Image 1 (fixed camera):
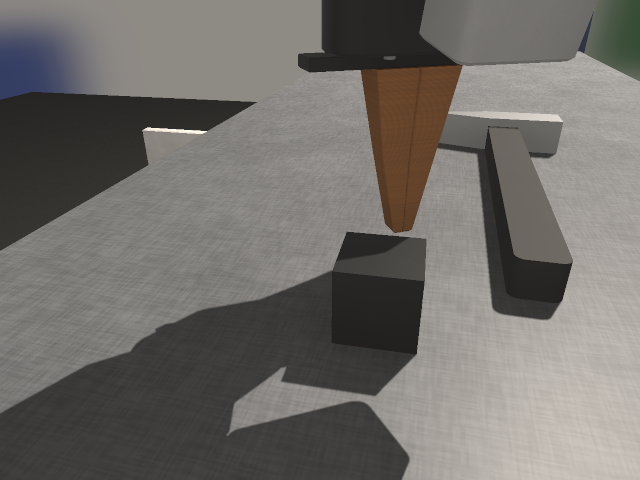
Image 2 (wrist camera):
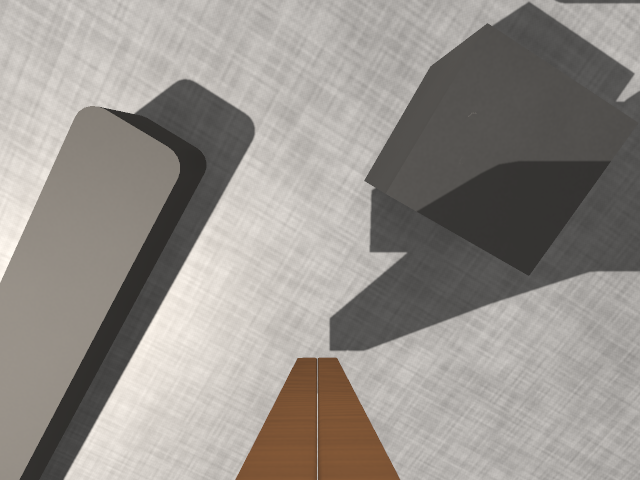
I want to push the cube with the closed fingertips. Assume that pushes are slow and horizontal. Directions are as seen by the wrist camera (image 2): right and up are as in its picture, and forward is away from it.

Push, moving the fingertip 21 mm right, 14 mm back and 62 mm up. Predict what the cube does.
It slides, and turns clockwise by about 40° (seen from above).

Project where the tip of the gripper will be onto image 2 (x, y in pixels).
(402, 143)

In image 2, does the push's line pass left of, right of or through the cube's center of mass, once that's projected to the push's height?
Left of it
